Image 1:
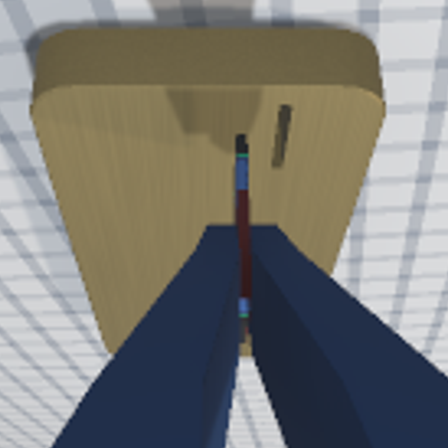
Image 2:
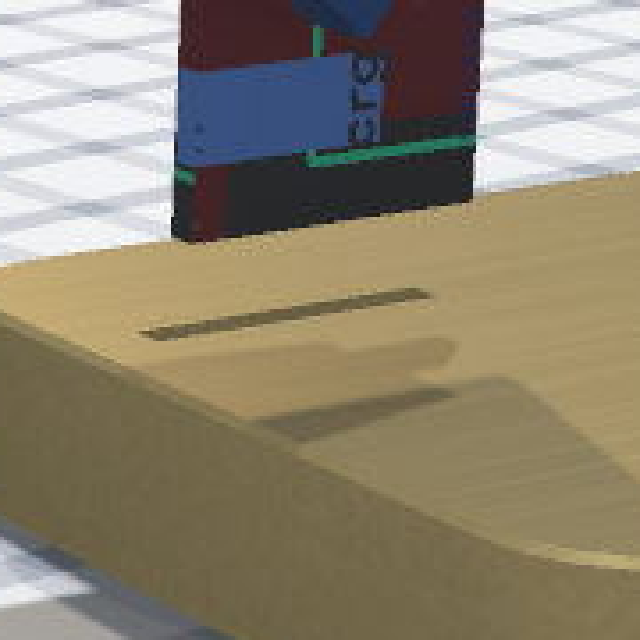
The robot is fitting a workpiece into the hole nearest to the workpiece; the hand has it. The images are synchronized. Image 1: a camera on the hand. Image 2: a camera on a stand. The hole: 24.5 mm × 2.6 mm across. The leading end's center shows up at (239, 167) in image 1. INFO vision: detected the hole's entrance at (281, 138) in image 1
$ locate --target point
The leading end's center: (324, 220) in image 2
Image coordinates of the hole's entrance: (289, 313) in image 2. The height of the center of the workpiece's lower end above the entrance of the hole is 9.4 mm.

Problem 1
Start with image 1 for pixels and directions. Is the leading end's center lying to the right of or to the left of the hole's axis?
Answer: Left
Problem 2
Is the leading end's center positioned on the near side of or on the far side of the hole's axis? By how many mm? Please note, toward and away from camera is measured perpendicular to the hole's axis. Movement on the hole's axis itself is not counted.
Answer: Near side, 5 mm
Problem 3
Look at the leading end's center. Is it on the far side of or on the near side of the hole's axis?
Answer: Near side
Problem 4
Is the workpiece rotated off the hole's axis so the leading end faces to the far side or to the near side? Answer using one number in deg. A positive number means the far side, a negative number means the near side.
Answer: 0
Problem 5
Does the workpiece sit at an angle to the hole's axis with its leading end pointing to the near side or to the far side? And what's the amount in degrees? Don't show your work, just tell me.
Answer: 0 deg
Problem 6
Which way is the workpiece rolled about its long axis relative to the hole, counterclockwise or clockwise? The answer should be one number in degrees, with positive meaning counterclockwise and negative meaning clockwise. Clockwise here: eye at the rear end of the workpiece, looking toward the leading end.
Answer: 1
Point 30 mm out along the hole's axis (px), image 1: (287, 274)
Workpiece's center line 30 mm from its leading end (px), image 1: (243, 312)
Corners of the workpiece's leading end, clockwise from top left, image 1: (235, 134), (247, 134), (243, 196), (233, 196)
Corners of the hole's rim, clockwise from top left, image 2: (135, 331), (413, 287), (437, 296), (158, 341)
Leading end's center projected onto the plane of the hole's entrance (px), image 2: (317, 356)
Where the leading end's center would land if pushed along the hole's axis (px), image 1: (238, 126)
